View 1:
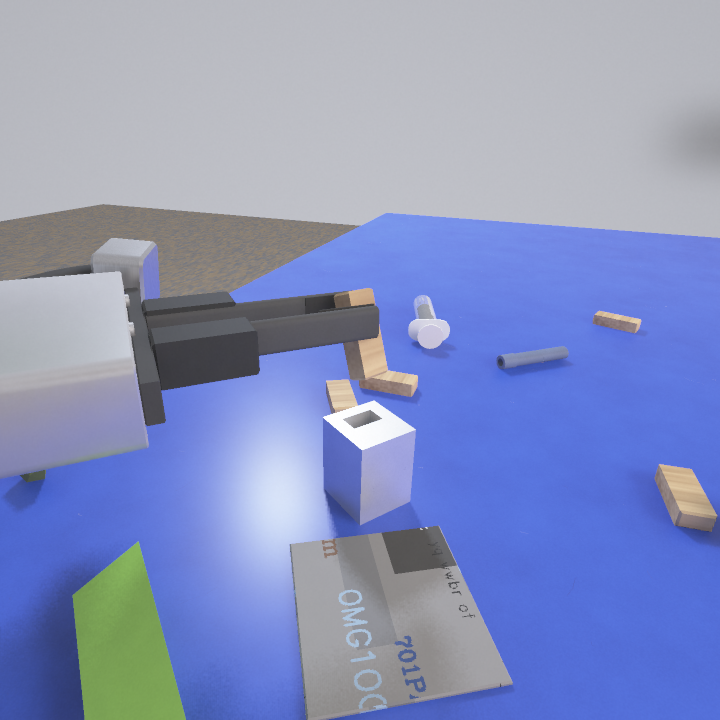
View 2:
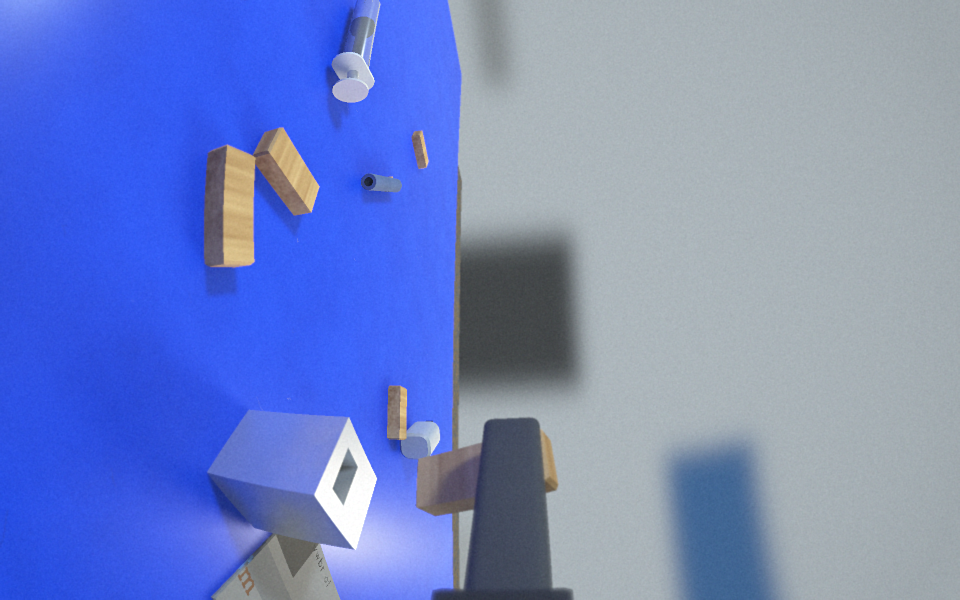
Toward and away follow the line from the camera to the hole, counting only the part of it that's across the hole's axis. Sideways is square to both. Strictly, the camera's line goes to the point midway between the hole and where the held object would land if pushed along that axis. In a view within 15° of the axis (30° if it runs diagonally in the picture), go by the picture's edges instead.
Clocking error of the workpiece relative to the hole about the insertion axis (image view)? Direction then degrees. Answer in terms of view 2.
CCW 14 deg

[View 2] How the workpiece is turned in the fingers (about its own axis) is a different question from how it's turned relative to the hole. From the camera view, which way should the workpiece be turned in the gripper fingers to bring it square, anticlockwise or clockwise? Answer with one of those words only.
clockwise

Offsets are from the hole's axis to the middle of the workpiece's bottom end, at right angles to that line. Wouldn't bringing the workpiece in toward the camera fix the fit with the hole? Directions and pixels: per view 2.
Yes

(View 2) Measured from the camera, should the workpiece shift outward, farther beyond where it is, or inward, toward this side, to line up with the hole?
Inward

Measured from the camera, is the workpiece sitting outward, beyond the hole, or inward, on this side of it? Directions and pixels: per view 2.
Outward

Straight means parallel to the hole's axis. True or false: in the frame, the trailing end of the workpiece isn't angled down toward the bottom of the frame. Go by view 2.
True

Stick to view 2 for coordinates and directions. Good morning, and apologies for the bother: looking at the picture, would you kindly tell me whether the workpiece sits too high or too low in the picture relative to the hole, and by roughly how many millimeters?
Too low, by 1.7 mm

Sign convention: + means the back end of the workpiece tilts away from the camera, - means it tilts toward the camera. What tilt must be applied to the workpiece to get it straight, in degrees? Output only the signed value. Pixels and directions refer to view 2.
+18

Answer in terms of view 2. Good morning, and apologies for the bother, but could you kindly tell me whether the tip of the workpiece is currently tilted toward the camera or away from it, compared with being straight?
Away
